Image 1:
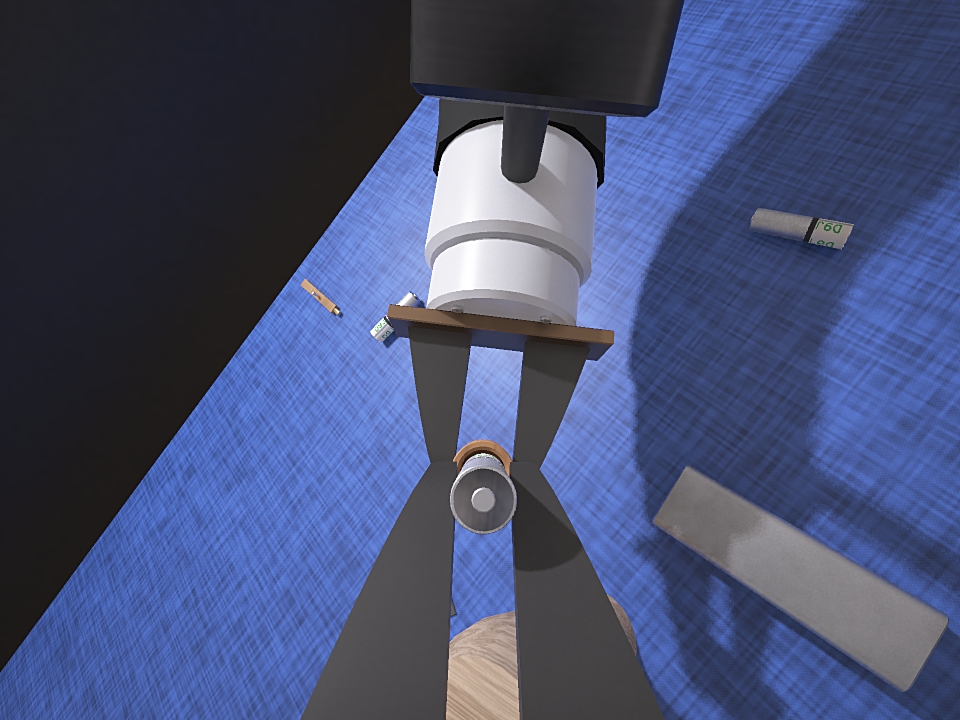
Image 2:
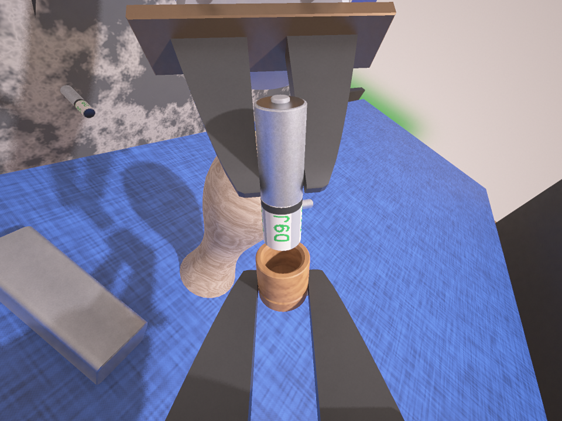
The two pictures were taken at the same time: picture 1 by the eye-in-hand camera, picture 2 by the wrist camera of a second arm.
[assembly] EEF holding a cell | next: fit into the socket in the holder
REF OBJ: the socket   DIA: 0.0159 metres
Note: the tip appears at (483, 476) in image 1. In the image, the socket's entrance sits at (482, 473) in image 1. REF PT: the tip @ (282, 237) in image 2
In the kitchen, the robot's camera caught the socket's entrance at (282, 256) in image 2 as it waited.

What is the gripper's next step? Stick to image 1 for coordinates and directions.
It's lined up and straight, so push it straight in.
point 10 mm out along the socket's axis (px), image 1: (482, 476)
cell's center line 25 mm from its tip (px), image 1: (483, 485)
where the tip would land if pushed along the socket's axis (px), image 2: (282, 256)
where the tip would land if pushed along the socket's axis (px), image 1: (483, 473)
